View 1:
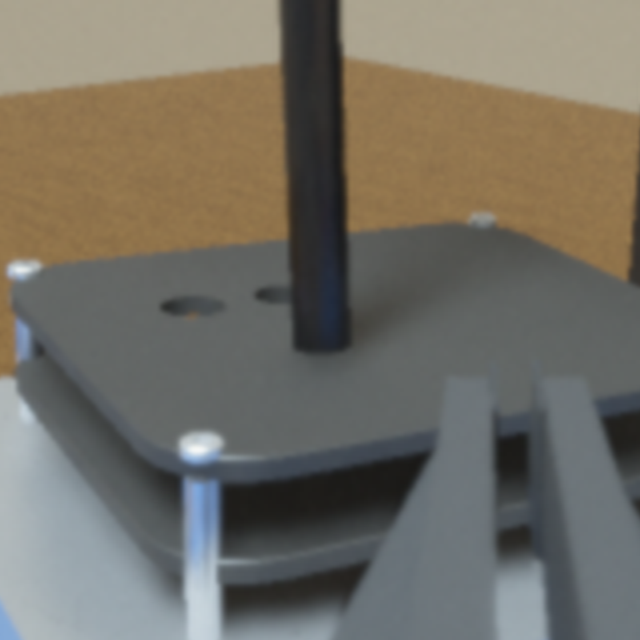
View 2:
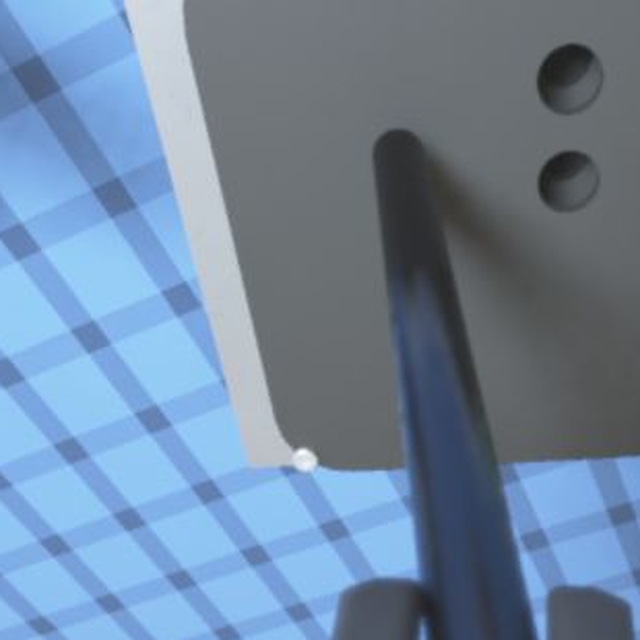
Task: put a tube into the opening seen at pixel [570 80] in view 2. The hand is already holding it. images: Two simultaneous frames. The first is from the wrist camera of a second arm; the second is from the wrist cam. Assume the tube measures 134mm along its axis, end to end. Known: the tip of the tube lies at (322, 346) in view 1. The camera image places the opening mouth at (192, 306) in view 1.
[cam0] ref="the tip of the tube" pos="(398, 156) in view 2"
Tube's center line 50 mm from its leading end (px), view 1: (311, 46)
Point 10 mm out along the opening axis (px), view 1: (191, 254)
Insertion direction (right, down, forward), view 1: [-0.05, 0.94, 0.34]
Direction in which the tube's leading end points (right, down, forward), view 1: [0.01, 0.97, 0.26]
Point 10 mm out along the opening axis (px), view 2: (575, 97)
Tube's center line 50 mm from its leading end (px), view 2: (418, 272)
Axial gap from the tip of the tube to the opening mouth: 1.4 mm
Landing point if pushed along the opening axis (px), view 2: (399, 153)
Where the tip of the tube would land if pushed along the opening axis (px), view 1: (322, 354)
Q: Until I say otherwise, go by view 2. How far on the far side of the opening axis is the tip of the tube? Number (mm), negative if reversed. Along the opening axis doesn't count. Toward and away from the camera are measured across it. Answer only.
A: 9.9
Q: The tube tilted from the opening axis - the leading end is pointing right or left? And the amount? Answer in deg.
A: Left, 6°
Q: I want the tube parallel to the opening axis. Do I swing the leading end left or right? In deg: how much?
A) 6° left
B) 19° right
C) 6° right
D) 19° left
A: C
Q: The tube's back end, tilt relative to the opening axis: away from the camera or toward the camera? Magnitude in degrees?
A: 0°
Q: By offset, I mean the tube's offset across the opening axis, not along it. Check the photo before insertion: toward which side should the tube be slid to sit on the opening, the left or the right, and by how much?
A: The right, 32.6 mm
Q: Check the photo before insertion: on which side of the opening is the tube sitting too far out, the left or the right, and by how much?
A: The left, 32.6 mm
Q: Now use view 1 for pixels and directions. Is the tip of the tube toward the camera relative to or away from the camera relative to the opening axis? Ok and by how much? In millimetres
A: Toward, 25.6 mm
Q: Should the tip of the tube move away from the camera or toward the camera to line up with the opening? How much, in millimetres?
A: Away, 25.6 mm
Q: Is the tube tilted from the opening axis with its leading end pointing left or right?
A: Right
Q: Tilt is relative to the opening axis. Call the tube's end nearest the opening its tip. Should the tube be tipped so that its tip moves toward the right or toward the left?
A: Its tip should move toward the left.
